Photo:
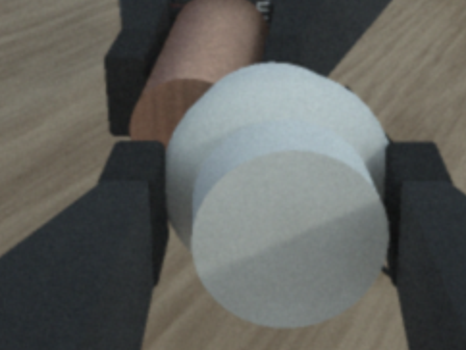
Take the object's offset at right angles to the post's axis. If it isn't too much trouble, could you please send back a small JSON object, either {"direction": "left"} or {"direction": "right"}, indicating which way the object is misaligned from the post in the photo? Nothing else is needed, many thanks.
{"direction": "right"}
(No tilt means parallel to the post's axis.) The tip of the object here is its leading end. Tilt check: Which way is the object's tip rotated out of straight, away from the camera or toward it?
The tip is rotated 8° away from the camera.
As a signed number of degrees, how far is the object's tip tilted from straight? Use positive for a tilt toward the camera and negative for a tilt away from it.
-8°
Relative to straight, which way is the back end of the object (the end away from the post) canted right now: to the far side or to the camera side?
Camera side
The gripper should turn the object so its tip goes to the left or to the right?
So the tip goes to the right.
